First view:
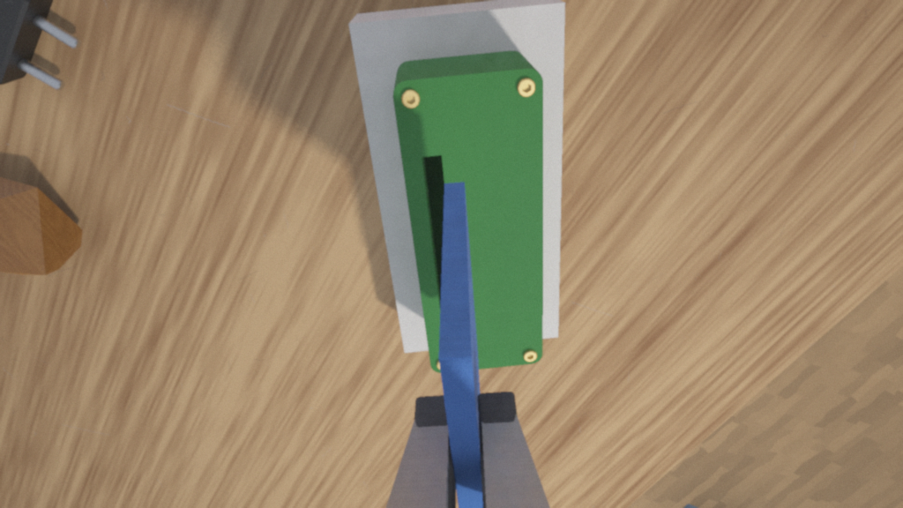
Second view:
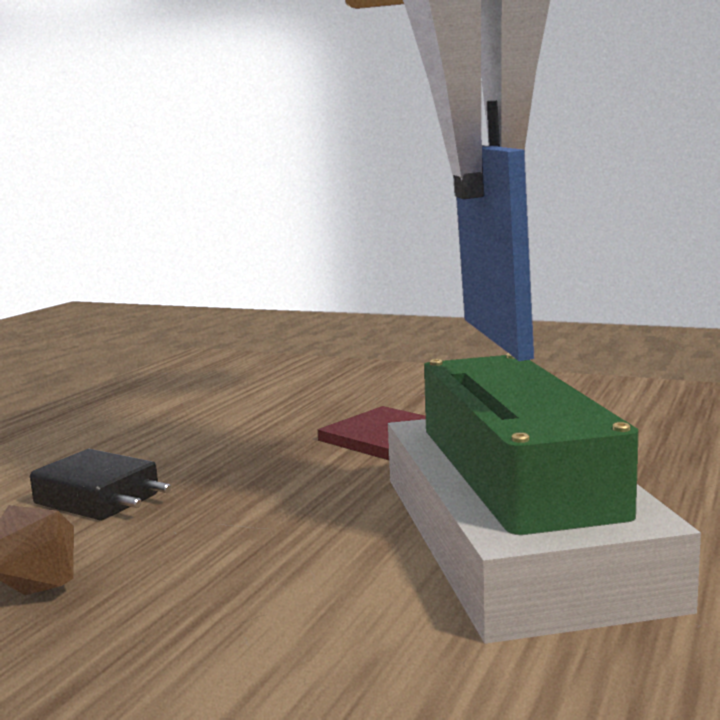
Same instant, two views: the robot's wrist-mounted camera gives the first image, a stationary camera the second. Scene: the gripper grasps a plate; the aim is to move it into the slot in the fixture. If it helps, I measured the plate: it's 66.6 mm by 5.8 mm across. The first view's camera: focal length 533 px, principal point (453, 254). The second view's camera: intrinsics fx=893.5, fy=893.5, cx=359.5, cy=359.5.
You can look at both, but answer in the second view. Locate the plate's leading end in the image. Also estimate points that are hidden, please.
(496, 338)

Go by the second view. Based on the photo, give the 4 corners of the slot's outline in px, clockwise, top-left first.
(450, 374), (465, 372), (519, 418), (501, 419)

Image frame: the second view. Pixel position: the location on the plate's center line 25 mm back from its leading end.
(492, 275)

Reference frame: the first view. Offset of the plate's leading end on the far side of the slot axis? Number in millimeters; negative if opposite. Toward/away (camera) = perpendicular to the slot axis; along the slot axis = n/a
-0.1

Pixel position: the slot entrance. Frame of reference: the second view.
(481, 394)

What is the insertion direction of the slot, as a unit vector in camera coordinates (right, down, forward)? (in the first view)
[-0.06, -0.50, 0.86]

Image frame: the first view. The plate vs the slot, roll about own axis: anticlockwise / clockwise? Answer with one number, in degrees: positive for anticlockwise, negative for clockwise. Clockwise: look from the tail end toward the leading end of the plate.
0

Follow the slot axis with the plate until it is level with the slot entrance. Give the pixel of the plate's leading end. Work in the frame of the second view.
(496, 392)

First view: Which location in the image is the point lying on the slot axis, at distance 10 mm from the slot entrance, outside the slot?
(442, 258)

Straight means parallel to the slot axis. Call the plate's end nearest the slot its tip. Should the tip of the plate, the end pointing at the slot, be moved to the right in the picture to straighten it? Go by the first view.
No

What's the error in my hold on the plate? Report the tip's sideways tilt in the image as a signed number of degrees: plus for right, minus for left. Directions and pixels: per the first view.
3°

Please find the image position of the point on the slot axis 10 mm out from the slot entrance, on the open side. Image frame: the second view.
(481, 369)

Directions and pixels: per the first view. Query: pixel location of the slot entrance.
(441, 244)

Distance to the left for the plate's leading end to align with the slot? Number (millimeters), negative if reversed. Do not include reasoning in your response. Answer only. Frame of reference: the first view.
6.2

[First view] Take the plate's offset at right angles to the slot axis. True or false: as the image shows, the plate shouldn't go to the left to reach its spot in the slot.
False

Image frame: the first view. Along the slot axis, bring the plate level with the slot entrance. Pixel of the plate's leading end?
(458, 242)

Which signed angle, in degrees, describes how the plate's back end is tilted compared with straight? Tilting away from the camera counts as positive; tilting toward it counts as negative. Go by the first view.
+2°

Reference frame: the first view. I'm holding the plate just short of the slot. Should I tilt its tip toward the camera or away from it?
Away from the camera.

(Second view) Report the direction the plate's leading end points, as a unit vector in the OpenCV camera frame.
[0.10, 0.95, 0.28]

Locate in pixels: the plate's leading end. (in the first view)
(462, 275)

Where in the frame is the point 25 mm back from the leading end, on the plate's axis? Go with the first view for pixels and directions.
(464, 325)

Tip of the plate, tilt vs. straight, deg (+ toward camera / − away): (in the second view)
-3°

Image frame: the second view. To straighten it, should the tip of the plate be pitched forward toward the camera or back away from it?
The tip should be pitched forward toward the camera.

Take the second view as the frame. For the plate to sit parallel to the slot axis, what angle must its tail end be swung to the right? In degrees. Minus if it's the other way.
3

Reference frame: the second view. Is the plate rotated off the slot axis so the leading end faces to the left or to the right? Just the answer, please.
Right
